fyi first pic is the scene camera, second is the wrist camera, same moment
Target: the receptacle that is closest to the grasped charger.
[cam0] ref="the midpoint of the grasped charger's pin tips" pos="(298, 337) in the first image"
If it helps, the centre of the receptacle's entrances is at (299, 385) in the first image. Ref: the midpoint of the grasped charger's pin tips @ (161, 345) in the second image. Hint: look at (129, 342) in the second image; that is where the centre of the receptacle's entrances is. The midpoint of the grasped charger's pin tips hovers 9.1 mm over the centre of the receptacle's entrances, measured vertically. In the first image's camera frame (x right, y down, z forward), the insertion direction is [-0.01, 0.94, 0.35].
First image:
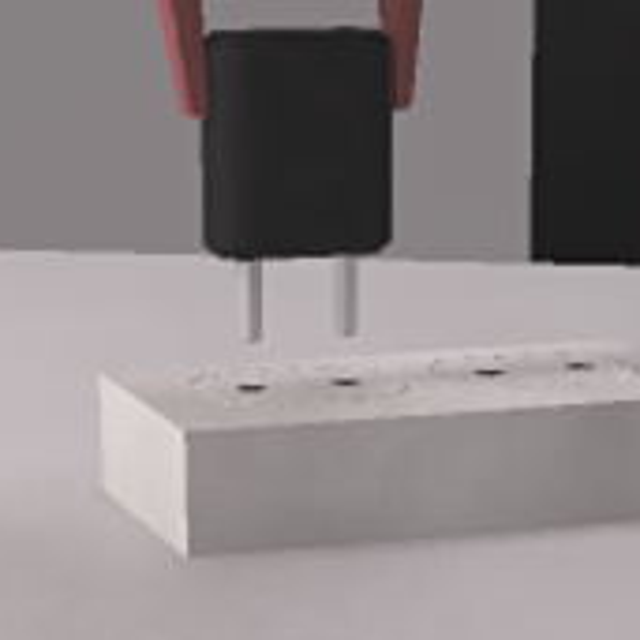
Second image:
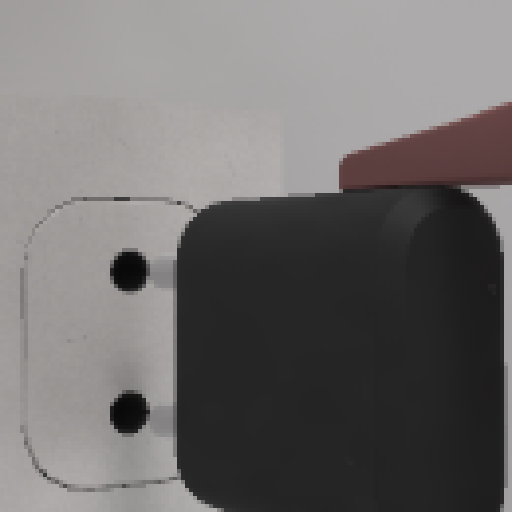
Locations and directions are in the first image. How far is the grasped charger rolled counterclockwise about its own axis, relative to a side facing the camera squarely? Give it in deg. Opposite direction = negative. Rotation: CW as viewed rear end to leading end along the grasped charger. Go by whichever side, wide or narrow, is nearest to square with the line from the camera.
18

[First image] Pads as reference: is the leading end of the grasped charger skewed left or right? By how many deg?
0°
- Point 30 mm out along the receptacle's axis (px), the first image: (297, 226)
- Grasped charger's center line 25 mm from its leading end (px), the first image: (297, 204)
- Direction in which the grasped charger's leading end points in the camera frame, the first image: [-0.01, 0.93, 0.36]
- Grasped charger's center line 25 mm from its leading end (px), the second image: (269, 357)
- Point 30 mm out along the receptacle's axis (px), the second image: (252, 354)
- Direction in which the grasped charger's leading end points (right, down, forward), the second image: [-0.57, 0.03, 0.82]
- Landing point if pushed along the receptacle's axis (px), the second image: (127, 342)
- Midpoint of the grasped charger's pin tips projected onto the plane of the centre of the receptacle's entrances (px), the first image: (299, 385)

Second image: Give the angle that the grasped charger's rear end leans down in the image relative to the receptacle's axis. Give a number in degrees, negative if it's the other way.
0
